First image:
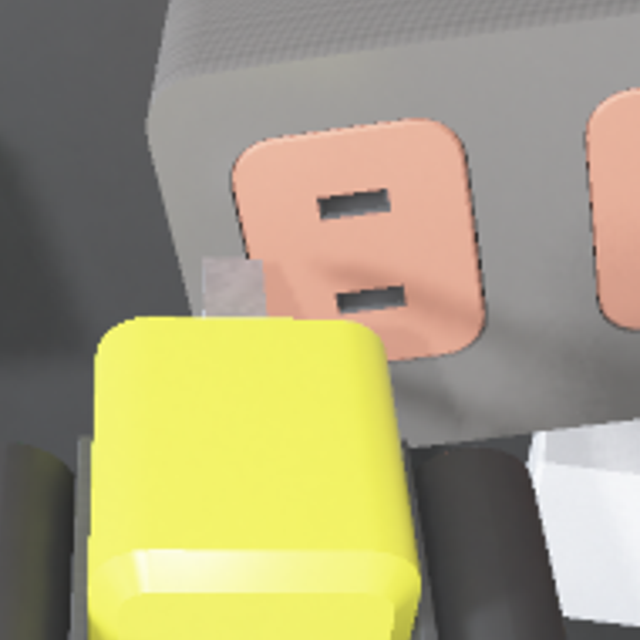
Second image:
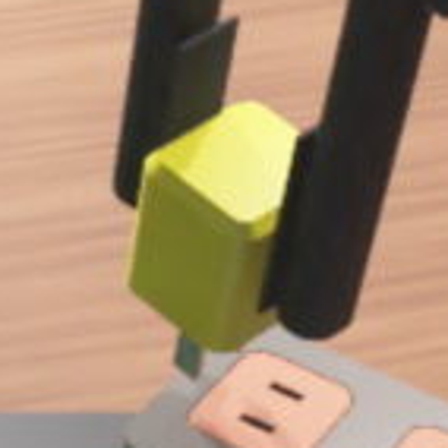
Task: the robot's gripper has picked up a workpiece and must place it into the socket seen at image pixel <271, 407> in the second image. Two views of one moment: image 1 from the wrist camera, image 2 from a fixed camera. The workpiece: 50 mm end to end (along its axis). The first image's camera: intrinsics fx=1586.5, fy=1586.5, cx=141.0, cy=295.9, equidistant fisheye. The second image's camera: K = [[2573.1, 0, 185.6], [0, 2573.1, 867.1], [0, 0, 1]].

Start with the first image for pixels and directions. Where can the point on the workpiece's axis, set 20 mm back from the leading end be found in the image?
(236,440)
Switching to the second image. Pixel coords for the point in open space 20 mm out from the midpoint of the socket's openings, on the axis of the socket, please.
(288,325)
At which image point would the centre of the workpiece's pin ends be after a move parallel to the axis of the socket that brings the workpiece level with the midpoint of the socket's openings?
(204,380)
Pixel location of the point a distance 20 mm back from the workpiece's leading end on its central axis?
(223,283)
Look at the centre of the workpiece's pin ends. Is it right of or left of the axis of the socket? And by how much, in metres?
left, 0.0142 m
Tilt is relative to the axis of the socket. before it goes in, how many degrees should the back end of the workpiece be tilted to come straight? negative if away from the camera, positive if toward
-7°
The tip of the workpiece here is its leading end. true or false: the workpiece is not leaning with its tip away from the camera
false
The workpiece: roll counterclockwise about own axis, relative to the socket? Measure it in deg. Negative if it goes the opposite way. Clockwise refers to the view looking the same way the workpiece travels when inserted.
-14
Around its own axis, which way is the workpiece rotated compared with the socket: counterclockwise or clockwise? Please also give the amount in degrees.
clockwise, 14°
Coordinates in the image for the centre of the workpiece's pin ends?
(208,358)
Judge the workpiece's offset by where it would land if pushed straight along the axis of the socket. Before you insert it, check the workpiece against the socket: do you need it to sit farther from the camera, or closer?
Closer
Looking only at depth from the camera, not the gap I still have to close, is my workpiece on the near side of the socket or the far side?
It's on the far side.
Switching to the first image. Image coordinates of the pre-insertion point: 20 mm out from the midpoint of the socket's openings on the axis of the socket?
(366,365)
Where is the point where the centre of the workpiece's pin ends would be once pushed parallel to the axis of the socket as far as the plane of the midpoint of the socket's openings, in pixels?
(231,278)
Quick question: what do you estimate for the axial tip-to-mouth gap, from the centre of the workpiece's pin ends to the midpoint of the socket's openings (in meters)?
0.0054 m
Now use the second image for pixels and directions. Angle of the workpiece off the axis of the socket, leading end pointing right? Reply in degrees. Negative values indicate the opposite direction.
-1
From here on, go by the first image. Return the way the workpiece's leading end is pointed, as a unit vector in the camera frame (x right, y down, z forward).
[0.00, -0.65, 0.76]
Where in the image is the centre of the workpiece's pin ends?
(228,306)
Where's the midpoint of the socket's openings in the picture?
(362,253)
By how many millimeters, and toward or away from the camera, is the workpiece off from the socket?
3.8 mm away from the camera.
